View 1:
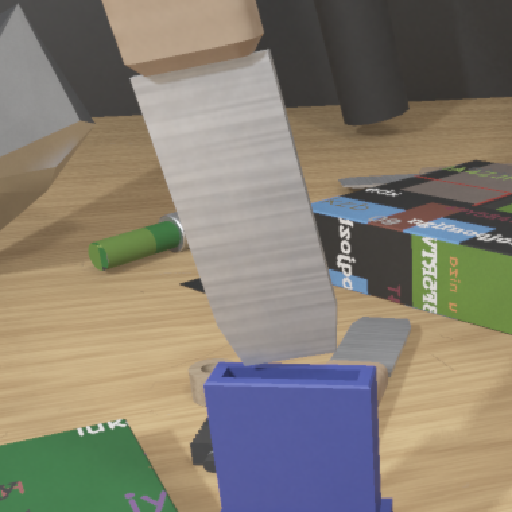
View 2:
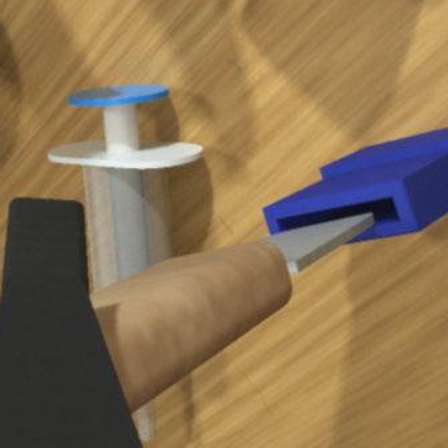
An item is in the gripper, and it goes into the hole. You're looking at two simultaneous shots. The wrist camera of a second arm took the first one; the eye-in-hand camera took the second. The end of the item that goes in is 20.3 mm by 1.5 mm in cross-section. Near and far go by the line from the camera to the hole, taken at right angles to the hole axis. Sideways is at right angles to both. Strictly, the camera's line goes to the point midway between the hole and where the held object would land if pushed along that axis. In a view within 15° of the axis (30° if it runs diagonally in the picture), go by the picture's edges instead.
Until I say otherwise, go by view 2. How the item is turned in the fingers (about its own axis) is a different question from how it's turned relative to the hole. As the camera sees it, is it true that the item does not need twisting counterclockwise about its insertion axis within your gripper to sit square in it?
Yes
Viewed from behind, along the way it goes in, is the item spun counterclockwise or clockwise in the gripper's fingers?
counterclockwise
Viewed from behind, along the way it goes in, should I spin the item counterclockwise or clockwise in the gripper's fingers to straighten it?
clockwise
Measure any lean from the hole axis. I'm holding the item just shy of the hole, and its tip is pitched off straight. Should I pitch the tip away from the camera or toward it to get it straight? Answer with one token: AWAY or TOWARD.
TOWARD
